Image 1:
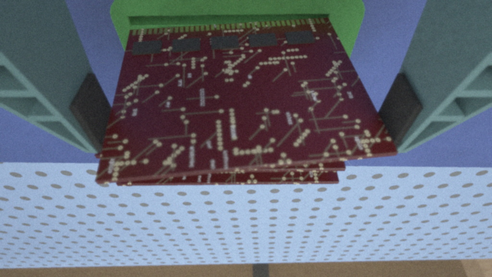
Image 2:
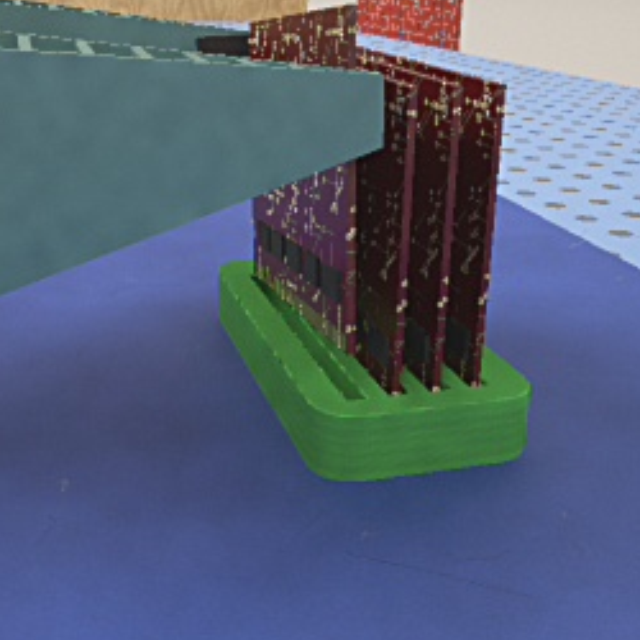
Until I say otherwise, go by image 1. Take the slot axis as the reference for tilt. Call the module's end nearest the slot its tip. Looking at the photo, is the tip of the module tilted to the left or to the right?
To the left.
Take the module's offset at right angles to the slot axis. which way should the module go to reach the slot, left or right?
left
